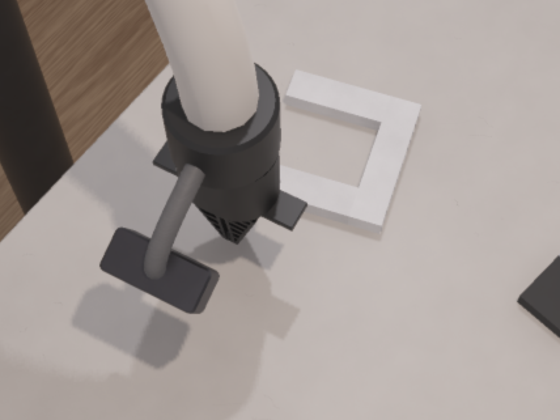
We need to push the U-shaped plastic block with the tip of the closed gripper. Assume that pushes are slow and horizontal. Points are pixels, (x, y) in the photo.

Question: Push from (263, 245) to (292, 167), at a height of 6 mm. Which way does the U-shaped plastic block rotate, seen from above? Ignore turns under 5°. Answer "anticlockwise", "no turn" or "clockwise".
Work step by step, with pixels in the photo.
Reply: In the photo, it goes mostly up.
The center of mass is at (347, 152).
The push's line passes left of the center of mass.
Pushing up, left of the center of mass, turns it clockwise.
Answer: clockwise
